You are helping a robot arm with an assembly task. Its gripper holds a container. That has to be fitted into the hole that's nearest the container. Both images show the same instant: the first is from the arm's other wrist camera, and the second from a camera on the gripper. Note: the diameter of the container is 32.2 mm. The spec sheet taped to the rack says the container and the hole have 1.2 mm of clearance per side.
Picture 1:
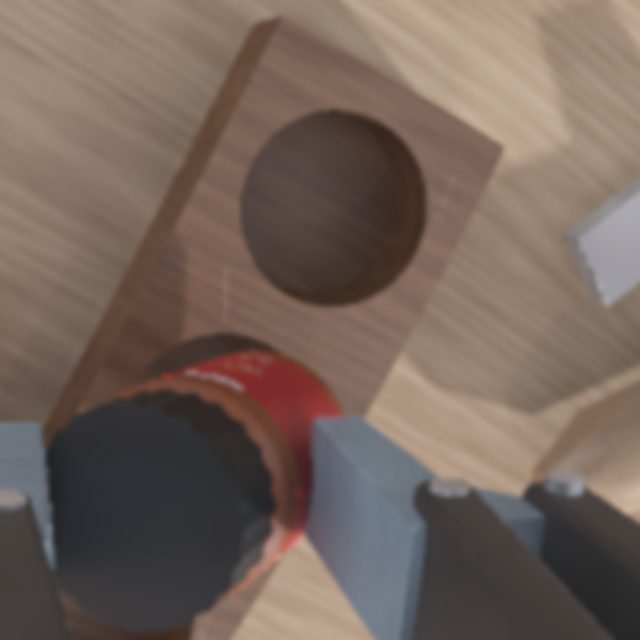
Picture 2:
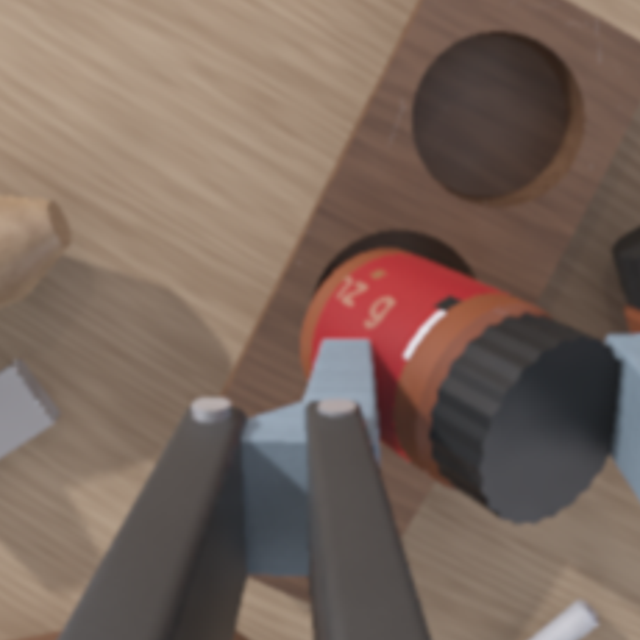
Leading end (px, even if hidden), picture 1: [263, 443]
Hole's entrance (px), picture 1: [218, 428]
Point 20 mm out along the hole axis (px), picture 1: [241, 466]
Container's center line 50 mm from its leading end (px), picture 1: [134, 518]
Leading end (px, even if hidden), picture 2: [369, 328]
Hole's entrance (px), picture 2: [397, 315]
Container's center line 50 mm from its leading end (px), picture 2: [555, 431]
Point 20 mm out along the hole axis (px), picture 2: [404, 343]
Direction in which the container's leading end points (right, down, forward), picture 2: [-0.53, -0.20, 0.82]
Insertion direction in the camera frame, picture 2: [0.00, -0.13, 0.99]
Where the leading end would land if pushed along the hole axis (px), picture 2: [368, 315]
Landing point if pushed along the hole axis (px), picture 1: [251, 426]

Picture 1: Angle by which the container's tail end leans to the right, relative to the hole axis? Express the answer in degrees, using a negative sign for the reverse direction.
-32

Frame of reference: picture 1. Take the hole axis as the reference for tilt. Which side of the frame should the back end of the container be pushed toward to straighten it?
Right

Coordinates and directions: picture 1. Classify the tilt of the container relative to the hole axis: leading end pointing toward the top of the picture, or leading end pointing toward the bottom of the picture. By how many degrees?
Down, 5°

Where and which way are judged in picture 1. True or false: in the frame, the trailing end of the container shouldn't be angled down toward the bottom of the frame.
False

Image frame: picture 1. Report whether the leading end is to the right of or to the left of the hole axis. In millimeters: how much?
Right, 5.9 mm

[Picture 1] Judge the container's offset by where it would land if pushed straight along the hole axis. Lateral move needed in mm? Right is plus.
-5.9 mm
